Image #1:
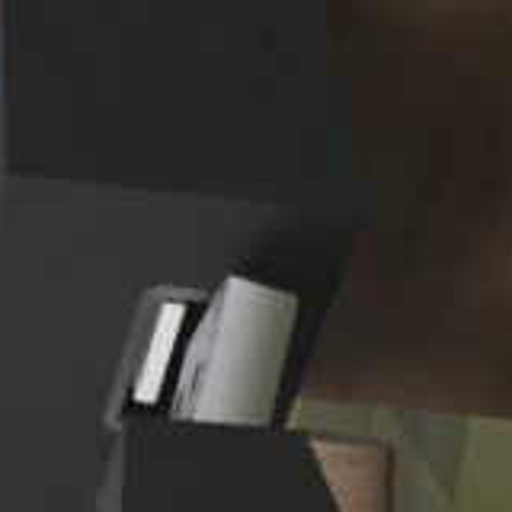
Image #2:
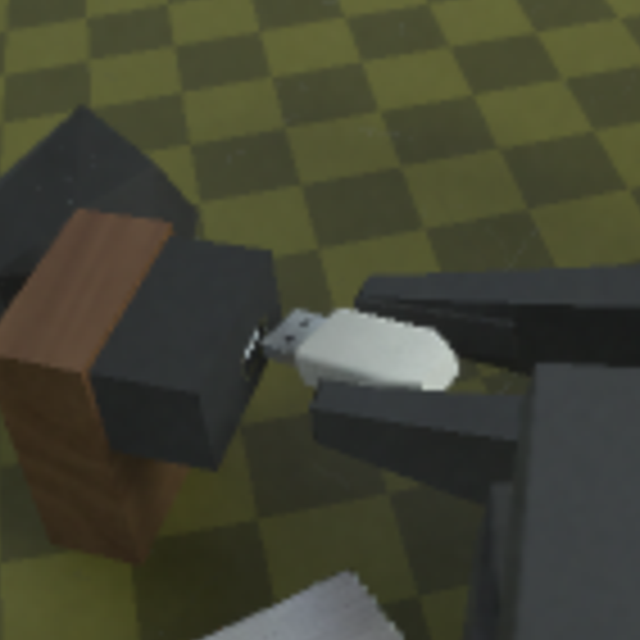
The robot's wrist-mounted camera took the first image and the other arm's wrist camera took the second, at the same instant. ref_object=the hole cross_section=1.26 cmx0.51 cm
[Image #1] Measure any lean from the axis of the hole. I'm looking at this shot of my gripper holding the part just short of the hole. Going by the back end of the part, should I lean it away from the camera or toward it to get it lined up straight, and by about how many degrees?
Toward the camera, 17°
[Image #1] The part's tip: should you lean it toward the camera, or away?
away
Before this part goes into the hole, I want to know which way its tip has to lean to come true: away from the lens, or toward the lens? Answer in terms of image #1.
Away from the lens
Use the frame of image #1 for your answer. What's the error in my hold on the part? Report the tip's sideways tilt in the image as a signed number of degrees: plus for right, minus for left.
19°
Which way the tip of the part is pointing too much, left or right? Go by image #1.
It points too much to the right.
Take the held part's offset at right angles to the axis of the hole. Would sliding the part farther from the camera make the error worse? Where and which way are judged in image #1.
No
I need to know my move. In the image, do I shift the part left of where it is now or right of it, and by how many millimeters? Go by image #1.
Left of it, 5 mm
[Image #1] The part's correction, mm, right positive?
-5 mm
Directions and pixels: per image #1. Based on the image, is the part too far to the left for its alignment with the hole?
No
